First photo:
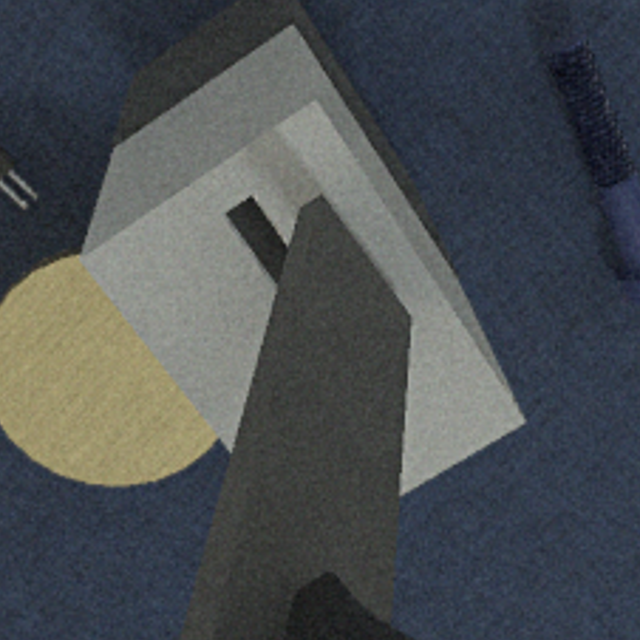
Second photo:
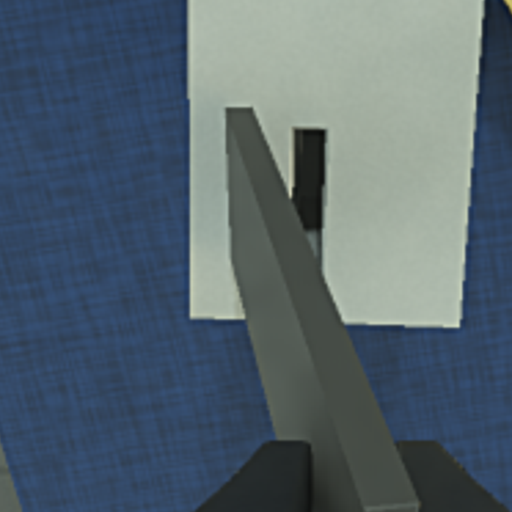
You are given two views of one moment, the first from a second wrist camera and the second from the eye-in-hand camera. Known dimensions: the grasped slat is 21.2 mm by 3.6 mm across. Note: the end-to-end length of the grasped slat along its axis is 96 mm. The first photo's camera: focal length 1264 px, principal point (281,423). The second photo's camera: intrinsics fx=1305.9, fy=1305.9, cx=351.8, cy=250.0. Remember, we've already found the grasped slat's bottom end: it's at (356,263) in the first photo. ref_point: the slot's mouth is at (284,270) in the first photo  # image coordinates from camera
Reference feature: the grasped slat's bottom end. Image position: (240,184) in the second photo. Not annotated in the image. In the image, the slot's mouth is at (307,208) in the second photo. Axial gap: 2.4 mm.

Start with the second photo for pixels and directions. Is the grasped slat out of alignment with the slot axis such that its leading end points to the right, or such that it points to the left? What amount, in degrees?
Left, 10°

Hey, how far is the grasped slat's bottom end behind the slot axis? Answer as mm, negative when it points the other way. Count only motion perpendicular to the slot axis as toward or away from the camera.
-2.4

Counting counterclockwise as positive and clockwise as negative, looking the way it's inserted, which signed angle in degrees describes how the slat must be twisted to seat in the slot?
-2°
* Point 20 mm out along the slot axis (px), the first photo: (291,326)
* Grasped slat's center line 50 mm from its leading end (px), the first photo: (323,471)
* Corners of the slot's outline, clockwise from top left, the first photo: (225,214), (252,196), (341,324), (315,340)
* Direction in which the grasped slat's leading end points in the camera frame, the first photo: [0.12, -0.52, 0.84]
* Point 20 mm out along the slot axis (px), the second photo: (301,260)
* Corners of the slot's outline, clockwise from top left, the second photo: (293,129), (325,130), (320,283), (290,282)
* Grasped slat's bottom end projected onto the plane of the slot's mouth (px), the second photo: (242,178)
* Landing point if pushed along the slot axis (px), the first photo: (355,257)
